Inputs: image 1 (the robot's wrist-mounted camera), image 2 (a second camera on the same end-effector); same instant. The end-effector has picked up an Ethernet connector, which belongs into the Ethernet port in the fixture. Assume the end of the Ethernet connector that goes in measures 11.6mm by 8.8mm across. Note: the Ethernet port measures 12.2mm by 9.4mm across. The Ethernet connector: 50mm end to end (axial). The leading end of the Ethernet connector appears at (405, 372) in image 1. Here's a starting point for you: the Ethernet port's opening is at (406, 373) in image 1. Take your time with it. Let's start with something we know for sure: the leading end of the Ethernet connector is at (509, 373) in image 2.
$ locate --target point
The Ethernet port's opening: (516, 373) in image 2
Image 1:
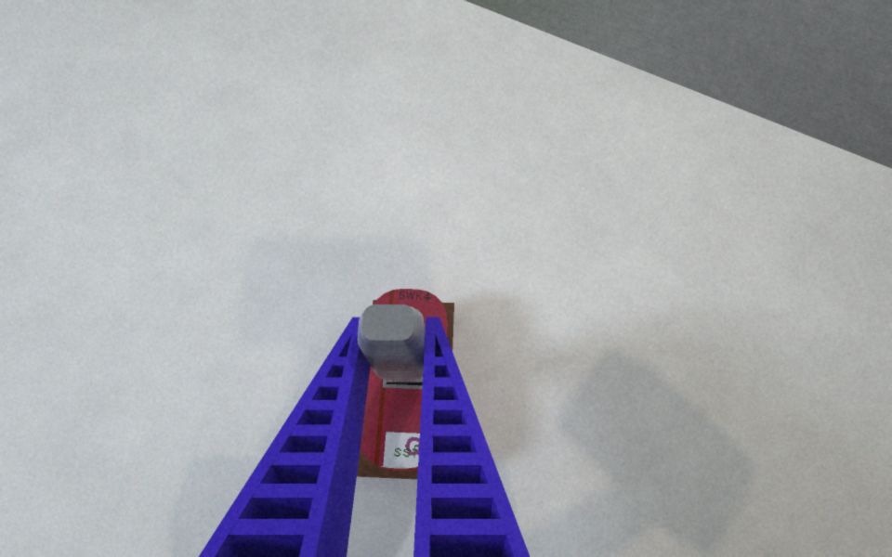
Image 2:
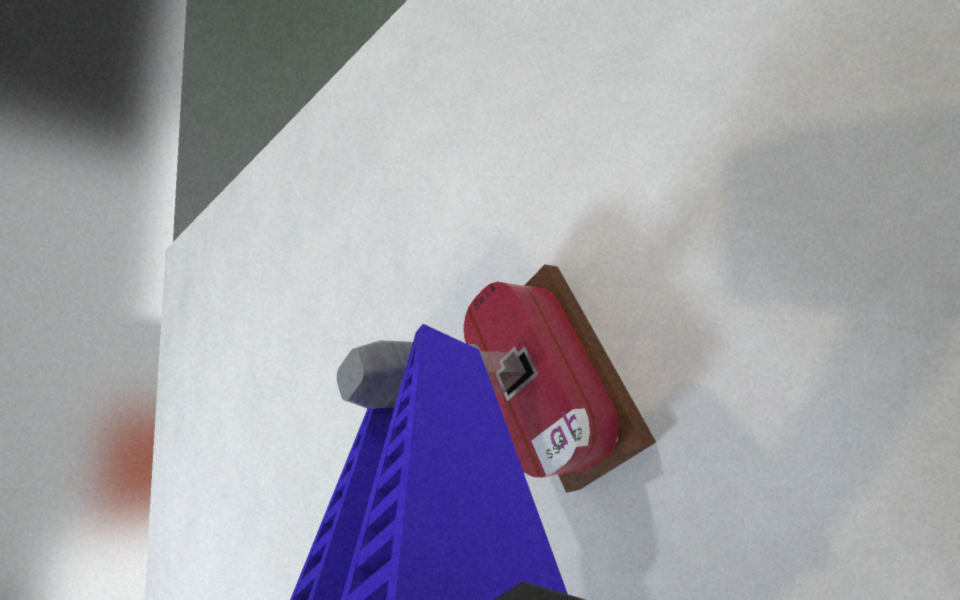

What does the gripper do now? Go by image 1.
Turn the Ethernet connector 2.4 degrees clockwise, as seen from its rear end. Then slide it straight in.

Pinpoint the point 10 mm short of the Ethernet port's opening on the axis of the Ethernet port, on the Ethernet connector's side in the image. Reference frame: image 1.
(403, 366)

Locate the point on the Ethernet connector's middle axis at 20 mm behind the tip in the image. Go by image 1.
(399, 355)

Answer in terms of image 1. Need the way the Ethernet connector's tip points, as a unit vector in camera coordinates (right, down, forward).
[0.01, 0.40, 0.92]

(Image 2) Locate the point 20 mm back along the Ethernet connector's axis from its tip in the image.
(454, 374)

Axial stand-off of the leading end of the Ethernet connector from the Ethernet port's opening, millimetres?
2.6 mm

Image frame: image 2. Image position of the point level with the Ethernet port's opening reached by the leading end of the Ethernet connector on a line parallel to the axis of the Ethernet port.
(516, 373)

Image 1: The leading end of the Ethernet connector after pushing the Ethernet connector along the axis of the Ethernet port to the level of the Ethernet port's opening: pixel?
(406, 373)
